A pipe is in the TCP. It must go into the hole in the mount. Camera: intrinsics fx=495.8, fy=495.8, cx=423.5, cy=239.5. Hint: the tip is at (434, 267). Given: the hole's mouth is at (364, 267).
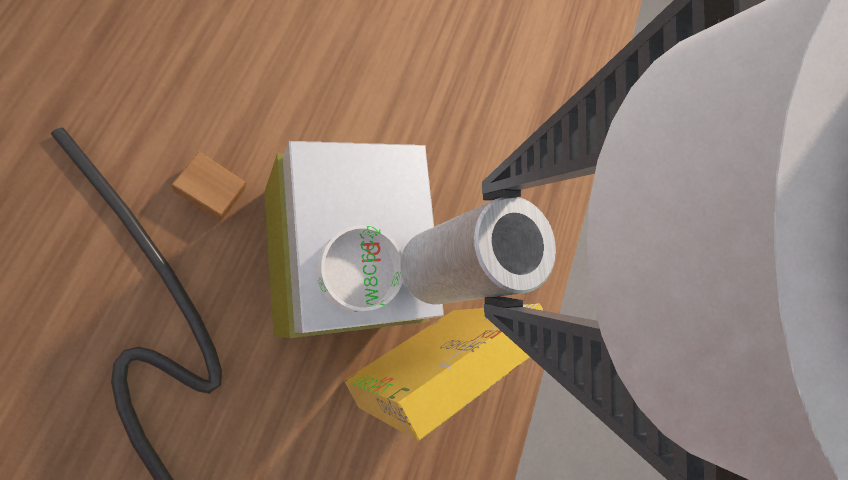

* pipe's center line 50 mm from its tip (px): (508, 246)
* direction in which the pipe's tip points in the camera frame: [-0.43, 0.17, 0.89]
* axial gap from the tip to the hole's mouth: 5.8 mm
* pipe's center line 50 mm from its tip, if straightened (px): (500, 248)
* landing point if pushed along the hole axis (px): (429, 268)

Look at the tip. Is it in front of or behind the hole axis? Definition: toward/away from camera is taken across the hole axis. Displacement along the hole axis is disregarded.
behind

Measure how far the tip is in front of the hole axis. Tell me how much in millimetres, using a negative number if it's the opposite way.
-25.4

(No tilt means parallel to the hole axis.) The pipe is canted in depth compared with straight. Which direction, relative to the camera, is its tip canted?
Toward the camera

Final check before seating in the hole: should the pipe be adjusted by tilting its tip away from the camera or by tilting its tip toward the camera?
It should be adjusted by tilting its tip 3.2° away from the camera.
